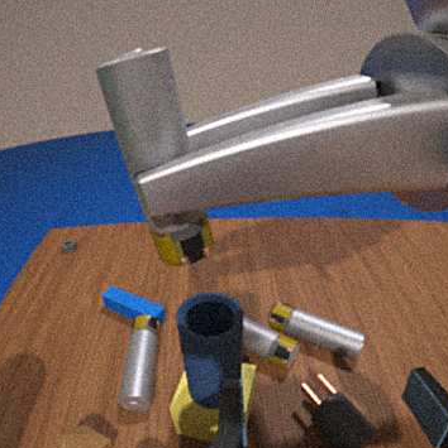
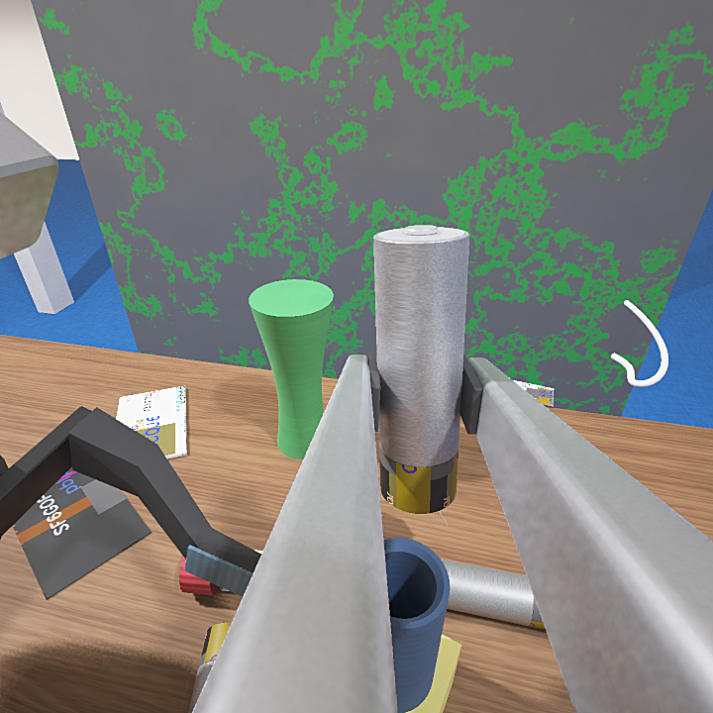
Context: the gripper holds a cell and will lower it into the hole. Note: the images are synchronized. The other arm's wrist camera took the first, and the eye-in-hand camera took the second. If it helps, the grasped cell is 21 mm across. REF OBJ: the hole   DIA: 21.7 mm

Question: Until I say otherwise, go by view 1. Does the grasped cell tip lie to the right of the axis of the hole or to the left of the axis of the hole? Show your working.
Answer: Tip at (186, 247), hole at (209, 314)
Gap along the axis ≈ 33.1 mm
Pushed straight in, it lands at (192, 311)
Its miss has a component of 16.6 px to the left
Scale that way ≈ 2.32 px/mm
Offset = 16.6 / 2.32 = 7.2 mm
Answer: Left

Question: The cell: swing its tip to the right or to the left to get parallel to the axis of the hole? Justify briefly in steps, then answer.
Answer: Tip at (186, 247)
50 mm back along its center line: (148, 118)
If it were straight, that would be at (176, 112)
The difference has a component of 27.6 px to the left
At about 3.33 px/mm, that's 27.6 / 3.33 = 8.3 mm
Its upper end leans asin(8.3 / 50) = 10° that way, so its tip points to the right
Answer: Left

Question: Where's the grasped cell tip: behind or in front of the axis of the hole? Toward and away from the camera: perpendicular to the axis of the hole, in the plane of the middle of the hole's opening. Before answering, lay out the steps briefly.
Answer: View 1: tip at (186, 247), hole at (209, 314)
View 2: tip at (418, 488), hole at (401, 579)
Let g be the gap along the axis, d the offset away from view 1's camera, and s the offset to the right in view 1
s ≈ -7.2 mm
In view 1 it looks 25.1 mm out along the axis: 0.71 g + 0.7 d + 0.02 s = 25.1
In view 2 it looks 2.3 mm across the axis (right is positive): 1.0 d + 0.02 s = 2.3
Solving: g = 33.1 mm, d = 2.4 mm
Answer: Behind

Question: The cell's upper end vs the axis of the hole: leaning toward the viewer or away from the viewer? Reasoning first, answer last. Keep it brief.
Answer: If it were straight, the cell would be seen about 57° from end-on
It's seen about 54° from end-on
Its upper end leans 57 - 54 = 3° toward the viewer, so its tip points away from the viewer
Answer: Toward
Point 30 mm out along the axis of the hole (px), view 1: (206, 256)
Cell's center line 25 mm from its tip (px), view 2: (419, 410)
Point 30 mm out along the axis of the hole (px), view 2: (407, 515)
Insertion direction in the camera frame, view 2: [0.01, 0.84, 0.55]
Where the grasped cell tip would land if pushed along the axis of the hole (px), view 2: (410, 559)
